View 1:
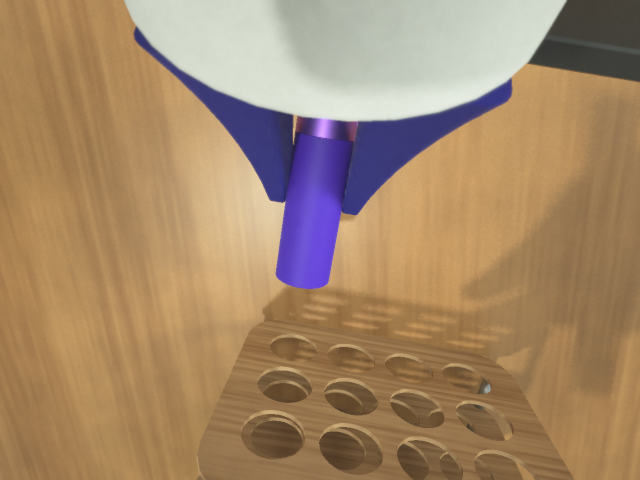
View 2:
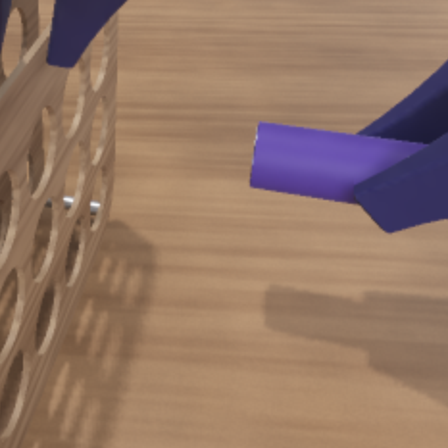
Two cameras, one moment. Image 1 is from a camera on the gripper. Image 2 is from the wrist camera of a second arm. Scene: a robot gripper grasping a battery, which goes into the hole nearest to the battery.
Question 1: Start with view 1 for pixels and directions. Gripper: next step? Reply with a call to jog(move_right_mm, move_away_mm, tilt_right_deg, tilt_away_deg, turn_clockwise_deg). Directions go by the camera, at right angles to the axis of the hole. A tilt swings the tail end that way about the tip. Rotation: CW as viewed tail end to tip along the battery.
jog(0.0, -0.1, 0, 0, 0)
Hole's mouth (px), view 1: (285, 383)
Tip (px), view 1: (302, 277)
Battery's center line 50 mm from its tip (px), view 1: (326, 127)
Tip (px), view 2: (253, 154)
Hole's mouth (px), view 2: (99, 130)
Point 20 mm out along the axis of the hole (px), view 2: (168, 141)
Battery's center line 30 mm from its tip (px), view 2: (371, 172)
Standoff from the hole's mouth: 43 mm
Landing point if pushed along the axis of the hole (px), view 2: (99, 131)
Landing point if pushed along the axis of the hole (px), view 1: (285, 383)
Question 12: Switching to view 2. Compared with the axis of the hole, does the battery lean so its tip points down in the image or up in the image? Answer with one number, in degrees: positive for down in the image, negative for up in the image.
0
